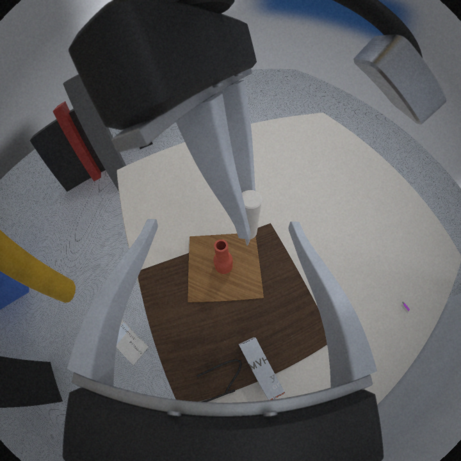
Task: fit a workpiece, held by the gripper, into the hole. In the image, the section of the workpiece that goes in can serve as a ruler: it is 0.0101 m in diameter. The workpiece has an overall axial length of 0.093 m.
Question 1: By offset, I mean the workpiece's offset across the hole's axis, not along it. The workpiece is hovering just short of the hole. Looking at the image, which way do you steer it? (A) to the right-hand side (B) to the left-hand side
B
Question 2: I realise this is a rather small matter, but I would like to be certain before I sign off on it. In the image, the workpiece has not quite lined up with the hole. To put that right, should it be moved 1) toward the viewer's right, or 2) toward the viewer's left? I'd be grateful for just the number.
2
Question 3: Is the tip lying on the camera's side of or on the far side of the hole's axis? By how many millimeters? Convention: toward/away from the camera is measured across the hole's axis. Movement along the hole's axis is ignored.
camera's side, 10.0 mm
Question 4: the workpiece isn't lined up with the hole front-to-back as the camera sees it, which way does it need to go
back, away from the camera
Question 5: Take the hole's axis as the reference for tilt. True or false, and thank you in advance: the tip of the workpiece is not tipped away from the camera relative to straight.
False
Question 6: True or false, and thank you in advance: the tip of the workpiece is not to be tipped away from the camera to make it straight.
True
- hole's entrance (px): (220, 245)
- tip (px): (247, 244)
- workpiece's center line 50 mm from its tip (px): (248, 225)
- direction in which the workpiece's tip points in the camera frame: [0.05, 0.44, 0.90]
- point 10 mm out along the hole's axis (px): (220, 241)
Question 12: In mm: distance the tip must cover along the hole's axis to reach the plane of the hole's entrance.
Unclear from this far: about 17 to 43 mm. A closer look would help.
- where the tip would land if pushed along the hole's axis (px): (246, 252)
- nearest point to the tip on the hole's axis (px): (219, 237)
